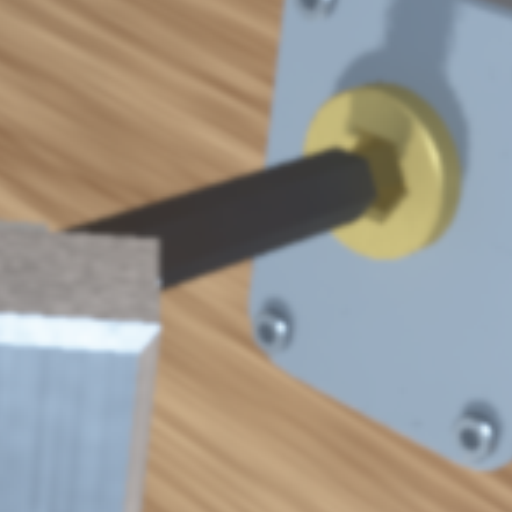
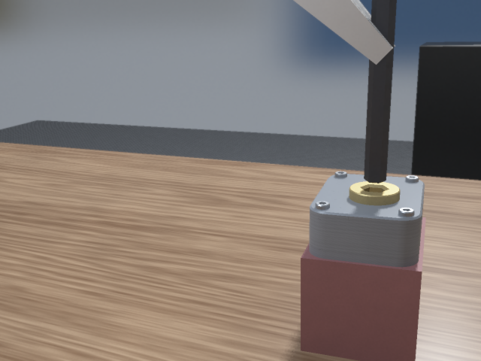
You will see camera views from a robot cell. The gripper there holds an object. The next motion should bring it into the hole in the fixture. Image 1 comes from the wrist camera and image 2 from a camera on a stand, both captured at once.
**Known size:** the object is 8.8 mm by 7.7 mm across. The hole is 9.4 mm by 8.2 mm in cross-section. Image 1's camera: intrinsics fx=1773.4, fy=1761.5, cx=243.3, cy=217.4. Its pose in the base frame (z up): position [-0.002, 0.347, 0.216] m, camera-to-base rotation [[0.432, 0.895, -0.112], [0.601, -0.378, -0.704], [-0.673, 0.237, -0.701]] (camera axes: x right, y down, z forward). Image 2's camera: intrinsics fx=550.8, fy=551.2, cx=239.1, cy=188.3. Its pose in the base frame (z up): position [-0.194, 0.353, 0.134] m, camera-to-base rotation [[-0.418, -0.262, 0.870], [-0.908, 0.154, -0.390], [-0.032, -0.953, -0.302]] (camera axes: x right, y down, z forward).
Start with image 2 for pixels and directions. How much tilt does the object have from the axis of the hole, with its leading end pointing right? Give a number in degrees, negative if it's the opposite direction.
0
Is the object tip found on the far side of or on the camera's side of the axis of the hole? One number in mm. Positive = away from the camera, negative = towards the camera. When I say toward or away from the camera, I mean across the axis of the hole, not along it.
0.1
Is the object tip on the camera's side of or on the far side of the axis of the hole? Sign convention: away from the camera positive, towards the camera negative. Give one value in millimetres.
0.1
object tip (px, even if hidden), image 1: [350, 182]
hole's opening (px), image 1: [368, 175]
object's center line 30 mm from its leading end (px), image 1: [159, 245]
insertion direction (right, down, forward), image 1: [0.67, -0.24, 0.70]
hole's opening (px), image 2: [374, 188]
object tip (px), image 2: [374, 180]
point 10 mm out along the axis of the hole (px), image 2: [375, 164]
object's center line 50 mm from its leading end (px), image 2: [381, 53]
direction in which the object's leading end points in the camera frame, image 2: [0.03, 0.95, 0.31]
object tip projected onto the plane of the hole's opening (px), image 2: [374, 188]
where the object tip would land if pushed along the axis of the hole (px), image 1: [368, 176]
